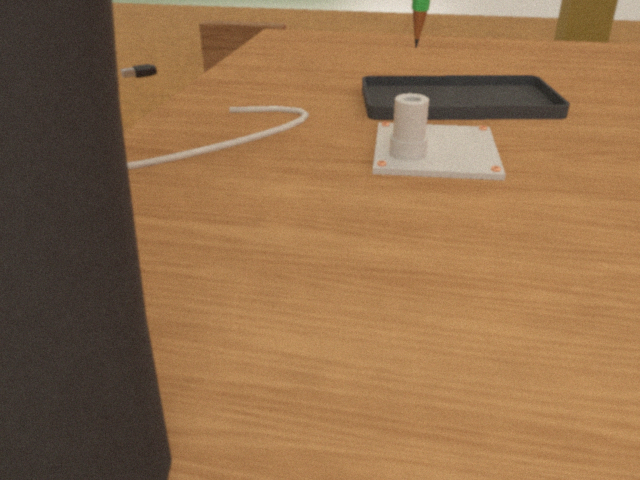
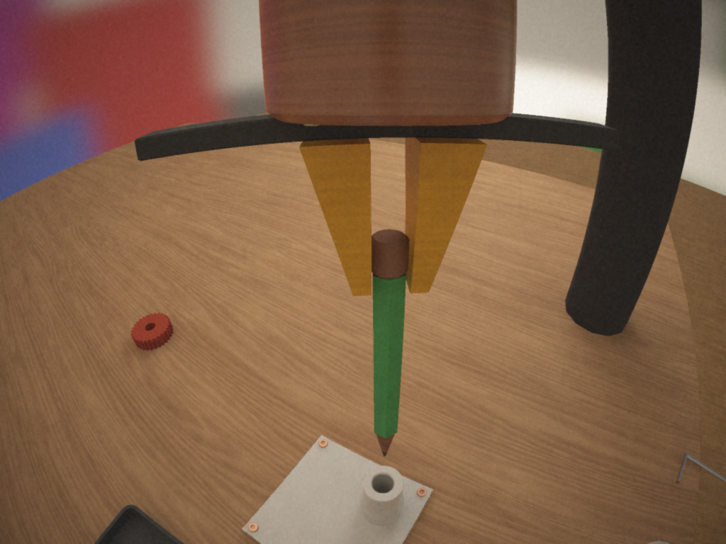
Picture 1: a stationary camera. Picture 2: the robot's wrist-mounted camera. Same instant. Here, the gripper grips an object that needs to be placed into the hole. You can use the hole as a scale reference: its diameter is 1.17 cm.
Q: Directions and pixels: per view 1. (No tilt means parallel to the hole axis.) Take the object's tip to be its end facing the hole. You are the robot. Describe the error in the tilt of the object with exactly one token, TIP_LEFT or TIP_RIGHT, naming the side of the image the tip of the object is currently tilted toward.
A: TIP_LEFT

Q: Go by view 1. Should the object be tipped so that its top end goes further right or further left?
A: left

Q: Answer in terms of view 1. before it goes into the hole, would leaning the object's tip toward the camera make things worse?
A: no
